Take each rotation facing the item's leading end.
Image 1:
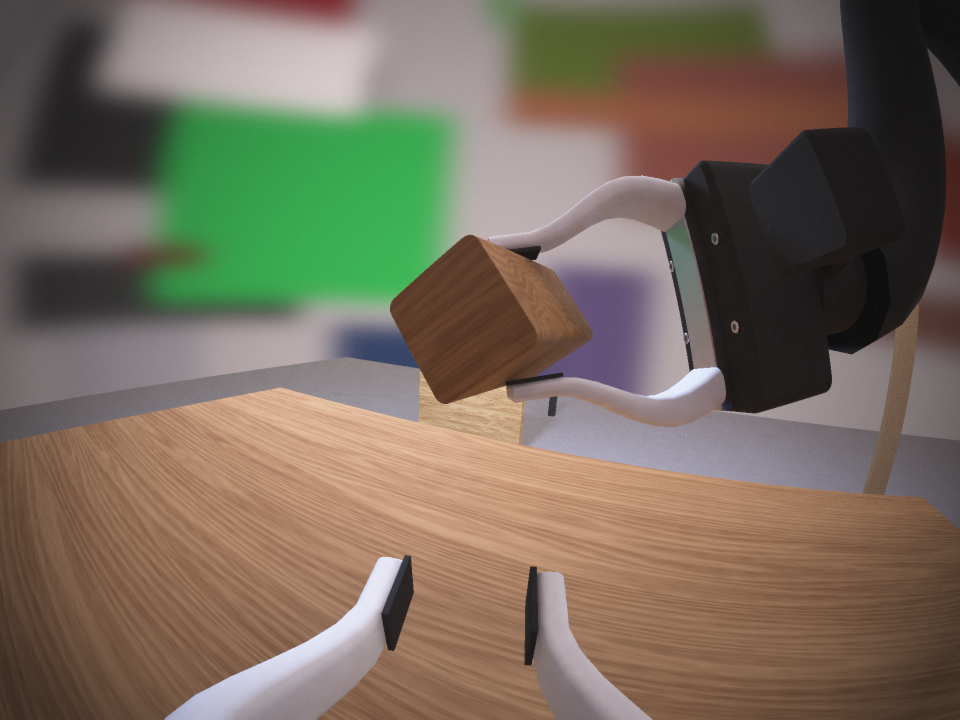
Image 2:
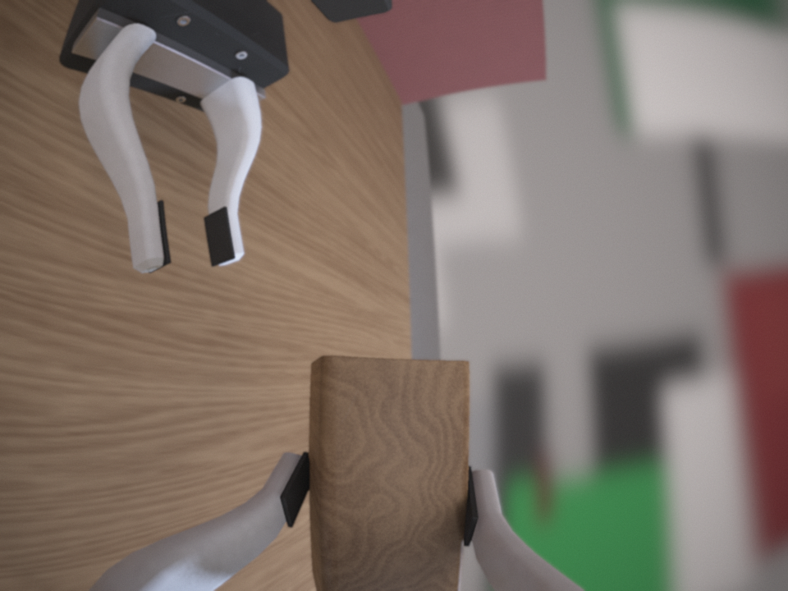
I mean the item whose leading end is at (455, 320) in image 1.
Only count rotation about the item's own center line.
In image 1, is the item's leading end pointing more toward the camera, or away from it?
Toward
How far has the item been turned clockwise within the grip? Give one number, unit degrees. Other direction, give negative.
-22
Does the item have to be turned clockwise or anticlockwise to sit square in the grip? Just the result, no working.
Clockwise
